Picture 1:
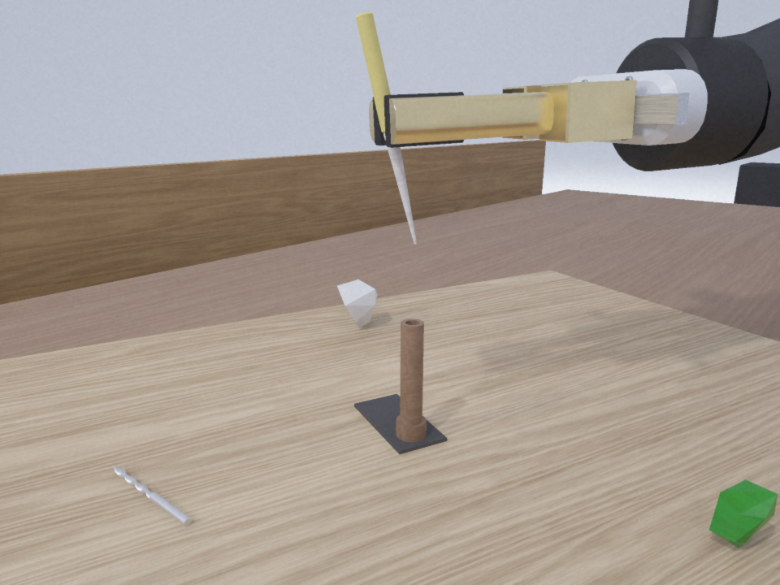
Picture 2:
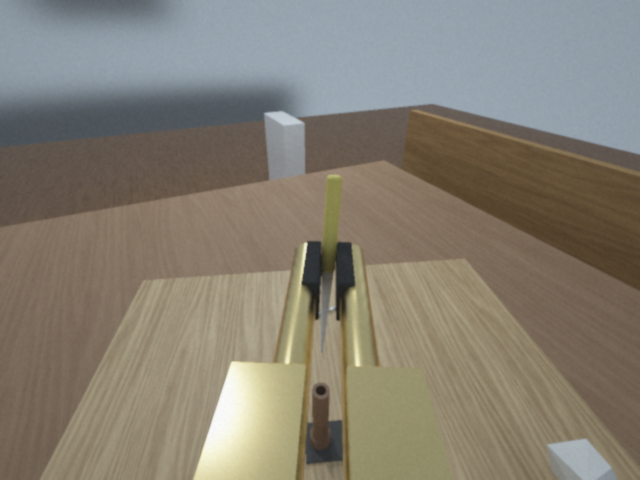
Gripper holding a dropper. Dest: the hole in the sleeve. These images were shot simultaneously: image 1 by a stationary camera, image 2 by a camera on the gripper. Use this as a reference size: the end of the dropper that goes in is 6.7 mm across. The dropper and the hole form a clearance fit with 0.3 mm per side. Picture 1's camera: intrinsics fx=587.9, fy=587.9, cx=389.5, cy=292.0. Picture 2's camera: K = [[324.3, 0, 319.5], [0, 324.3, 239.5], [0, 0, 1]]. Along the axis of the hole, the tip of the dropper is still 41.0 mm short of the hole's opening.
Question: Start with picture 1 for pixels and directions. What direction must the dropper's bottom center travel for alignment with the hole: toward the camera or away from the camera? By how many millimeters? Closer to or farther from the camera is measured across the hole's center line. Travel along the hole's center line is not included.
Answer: toward, 0.6 mm

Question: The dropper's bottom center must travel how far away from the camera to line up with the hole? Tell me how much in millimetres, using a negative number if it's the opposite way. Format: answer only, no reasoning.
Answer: -0.6

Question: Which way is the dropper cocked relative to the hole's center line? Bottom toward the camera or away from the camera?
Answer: away

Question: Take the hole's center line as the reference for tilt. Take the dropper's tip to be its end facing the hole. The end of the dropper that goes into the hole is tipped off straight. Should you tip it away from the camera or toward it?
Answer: toward

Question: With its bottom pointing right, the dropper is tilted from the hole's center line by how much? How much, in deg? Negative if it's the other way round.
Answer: +13

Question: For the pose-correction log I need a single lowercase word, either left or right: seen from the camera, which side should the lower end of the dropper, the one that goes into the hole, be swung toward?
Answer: left
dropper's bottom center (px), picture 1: (415, 243)
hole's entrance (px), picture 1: (412, 322)
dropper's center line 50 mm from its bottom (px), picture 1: (392, 141)
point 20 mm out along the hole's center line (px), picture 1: (412, 285)
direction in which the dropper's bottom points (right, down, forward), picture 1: [0.23, 0.92, 0.32]
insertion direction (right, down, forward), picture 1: [0.00, 0.96, 0.29]
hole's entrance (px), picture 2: (320, 390)
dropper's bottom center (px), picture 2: (321, 352)
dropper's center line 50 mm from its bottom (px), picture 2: (327, 277)
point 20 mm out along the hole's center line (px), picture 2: (321, 372)
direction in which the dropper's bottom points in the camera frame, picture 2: [-0.06, 0.94, 0.34]
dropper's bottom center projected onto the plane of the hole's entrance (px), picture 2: (321, 392)
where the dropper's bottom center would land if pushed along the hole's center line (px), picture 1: (414, 322)
